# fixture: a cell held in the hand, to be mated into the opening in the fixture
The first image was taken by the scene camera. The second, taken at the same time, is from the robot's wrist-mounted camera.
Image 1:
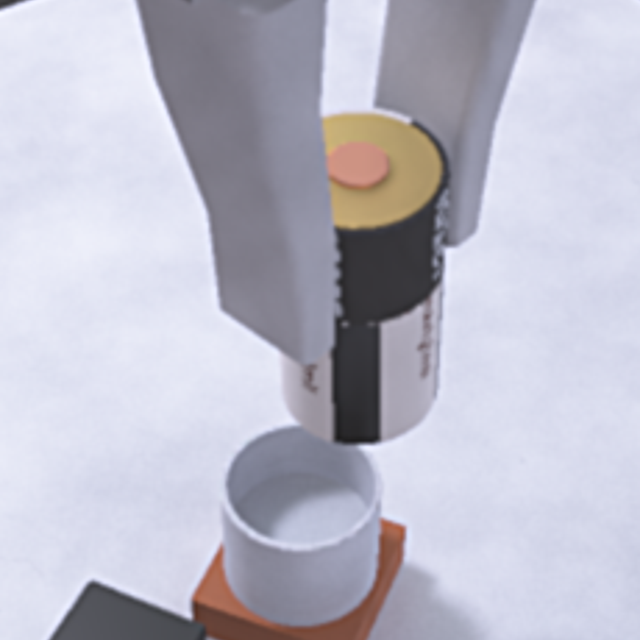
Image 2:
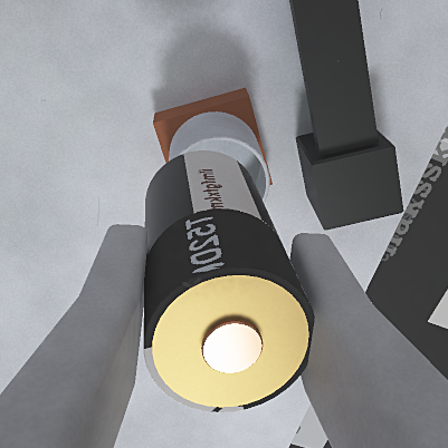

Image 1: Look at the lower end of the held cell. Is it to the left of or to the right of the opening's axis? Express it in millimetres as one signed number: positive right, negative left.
12.0
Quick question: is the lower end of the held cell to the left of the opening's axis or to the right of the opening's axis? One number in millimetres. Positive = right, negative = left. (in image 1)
12.0
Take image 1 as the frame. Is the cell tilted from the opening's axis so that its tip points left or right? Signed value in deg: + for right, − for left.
2.1
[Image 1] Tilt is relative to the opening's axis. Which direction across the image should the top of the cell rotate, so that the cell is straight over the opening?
Right
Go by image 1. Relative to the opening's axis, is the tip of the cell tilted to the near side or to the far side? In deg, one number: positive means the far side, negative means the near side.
2.9
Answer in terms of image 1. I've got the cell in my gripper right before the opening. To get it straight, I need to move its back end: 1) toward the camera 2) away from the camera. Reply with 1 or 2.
2
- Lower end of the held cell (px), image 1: x=359, y=384
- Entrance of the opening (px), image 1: x=301, y=483
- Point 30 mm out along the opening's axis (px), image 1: x=301, y=396
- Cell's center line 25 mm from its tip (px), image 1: x=358, y=304
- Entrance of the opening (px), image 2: x=218, y=184
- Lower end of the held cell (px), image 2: x=201, y=202
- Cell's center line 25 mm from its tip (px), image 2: x=210, y=246
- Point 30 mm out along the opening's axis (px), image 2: x=224, y=224
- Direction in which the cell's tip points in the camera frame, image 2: [-0.12, -0.30, 0.95]
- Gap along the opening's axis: 34.2 mm
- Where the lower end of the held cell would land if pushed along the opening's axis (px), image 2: x=198, y=160
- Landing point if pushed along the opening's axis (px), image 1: x=354, y=484
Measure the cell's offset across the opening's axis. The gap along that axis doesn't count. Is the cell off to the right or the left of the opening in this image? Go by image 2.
The left
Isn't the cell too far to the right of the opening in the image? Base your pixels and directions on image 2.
No
